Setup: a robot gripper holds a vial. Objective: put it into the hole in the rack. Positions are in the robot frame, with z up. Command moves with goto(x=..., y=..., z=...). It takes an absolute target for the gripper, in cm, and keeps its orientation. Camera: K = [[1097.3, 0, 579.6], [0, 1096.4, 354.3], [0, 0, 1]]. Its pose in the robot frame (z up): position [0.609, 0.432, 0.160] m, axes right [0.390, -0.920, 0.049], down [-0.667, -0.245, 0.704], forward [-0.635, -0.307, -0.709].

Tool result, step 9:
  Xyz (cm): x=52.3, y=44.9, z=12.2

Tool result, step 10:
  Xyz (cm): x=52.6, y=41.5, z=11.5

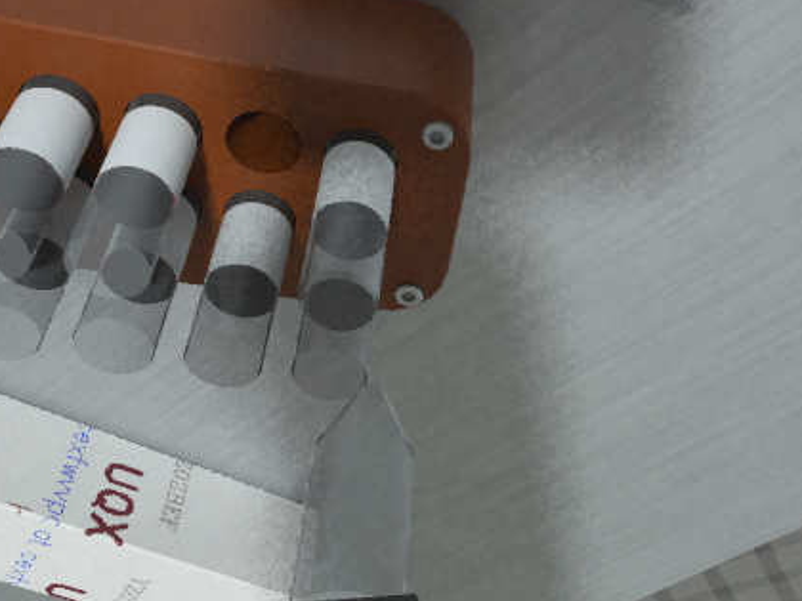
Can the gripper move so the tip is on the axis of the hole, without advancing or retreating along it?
goto(x=51.3, y=43.2, z=11.5)

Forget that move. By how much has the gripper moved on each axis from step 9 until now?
x=0.3, y=-3.4, z=-0.7
